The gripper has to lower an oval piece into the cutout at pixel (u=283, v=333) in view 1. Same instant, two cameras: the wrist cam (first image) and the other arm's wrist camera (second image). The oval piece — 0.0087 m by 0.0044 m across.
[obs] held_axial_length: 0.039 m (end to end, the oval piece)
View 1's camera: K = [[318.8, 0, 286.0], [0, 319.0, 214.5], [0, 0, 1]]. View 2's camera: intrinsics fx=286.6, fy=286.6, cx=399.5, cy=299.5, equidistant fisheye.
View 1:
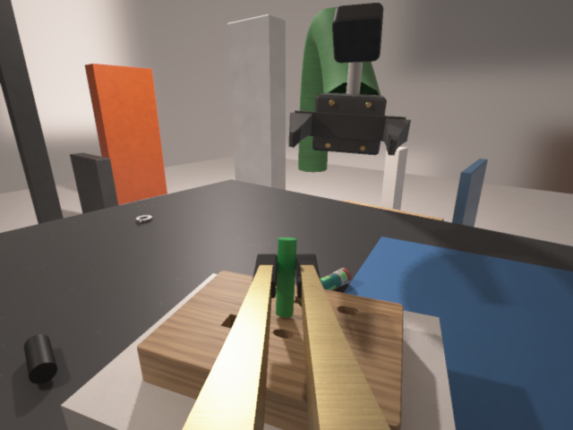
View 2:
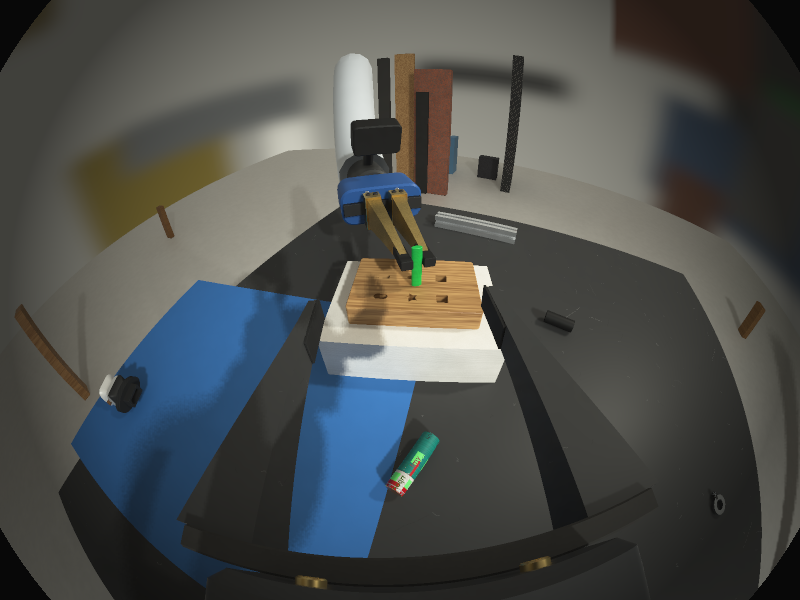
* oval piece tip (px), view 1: (284, 315)
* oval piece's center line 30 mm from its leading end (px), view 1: (286, 256)
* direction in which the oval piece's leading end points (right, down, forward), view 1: [-0.04, 0.97, 0.23]
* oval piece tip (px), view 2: (416, 284)
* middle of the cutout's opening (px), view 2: (412, 277)
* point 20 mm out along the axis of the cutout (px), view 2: (412, 258)
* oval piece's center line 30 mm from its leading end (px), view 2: (416, 256)
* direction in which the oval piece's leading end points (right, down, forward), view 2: [0.03, 0.69, 0.73]
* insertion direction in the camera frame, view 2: [0.01, 0.76, 0.65]
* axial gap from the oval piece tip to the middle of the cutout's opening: 1 mm
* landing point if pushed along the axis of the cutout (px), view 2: (416, 285)
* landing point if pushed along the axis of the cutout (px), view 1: (284, 317)

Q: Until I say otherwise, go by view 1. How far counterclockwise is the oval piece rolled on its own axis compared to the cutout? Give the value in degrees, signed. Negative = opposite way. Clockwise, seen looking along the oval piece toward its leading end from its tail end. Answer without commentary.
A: 14.6

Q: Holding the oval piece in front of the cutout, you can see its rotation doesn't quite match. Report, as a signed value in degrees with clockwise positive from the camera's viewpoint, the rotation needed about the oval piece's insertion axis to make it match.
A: +14.6 degrees

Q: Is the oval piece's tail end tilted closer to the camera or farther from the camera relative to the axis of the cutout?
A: farther

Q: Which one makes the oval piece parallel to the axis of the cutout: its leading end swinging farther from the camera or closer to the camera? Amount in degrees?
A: farther, 5.4°

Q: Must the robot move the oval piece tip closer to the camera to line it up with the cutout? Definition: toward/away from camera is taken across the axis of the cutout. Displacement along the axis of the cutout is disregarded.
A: yes

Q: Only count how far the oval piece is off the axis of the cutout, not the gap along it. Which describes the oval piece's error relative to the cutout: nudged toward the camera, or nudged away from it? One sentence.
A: It's nudged away from the camera.

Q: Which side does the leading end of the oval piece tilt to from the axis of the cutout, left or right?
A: left

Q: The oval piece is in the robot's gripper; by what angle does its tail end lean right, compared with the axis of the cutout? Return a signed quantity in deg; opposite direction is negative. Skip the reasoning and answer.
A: 2.3

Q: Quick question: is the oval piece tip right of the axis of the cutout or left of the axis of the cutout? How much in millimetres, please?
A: right, 1 mm
